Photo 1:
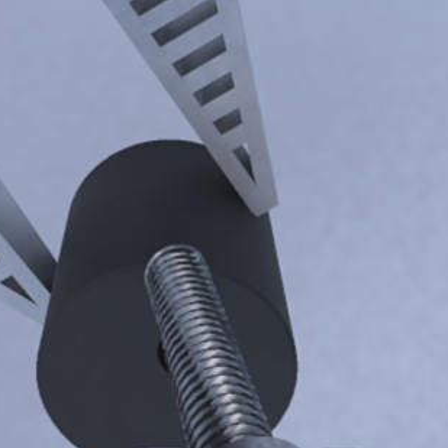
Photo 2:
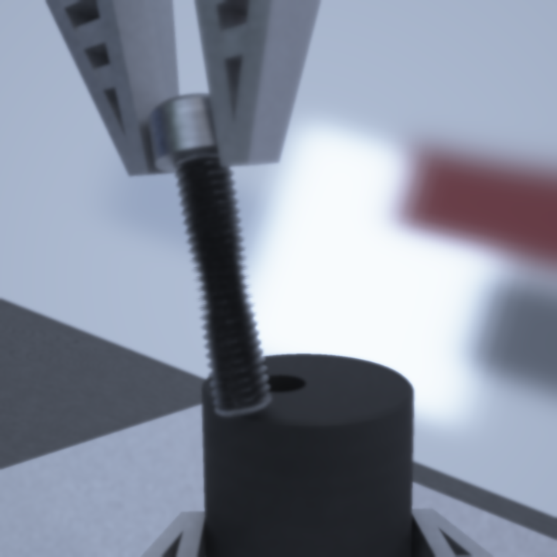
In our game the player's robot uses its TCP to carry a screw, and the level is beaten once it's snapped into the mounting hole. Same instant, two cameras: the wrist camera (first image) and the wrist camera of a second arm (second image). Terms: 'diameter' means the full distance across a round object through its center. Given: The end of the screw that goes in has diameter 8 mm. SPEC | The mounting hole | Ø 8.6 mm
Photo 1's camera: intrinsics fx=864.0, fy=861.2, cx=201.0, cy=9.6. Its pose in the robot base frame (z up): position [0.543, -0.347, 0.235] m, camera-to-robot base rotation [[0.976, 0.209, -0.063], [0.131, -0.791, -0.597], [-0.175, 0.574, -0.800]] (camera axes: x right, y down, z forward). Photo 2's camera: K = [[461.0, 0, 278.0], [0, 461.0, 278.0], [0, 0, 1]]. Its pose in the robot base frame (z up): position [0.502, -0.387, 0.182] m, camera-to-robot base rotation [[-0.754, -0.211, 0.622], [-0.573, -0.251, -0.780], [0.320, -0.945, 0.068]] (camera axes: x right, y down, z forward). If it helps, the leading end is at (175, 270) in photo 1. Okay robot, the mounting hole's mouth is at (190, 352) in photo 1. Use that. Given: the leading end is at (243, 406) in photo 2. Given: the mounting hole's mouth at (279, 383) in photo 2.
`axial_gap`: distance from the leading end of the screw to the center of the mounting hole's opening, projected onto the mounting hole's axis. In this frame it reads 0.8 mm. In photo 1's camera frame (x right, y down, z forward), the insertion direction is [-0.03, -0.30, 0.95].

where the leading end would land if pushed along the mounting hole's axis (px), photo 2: (244, 412)
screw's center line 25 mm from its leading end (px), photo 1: (223, 420)
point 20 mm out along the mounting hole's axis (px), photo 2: (278, 258)
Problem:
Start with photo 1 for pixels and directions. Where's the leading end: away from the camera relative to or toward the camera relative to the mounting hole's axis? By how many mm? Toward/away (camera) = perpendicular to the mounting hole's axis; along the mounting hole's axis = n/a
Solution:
toward, 13 mm
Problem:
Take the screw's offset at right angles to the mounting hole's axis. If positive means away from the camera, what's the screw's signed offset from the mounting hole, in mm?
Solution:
-13 mm
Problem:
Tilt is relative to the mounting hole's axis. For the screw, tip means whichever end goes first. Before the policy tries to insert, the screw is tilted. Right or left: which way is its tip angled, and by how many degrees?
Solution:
Left, 11 degrees
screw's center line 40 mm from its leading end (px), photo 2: (194, 113)
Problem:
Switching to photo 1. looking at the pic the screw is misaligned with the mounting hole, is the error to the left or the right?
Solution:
to the left
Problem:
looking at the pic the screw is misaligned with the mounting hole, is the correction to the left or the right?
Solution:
to the right
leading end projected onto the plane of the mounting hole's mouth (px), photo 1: (175, 266)
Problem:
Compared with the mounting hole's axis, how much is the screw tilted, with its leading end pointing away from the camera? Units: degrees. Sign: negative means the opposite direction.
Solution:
0
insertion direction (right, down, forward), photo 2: [0.01, 0.99, 0.10]
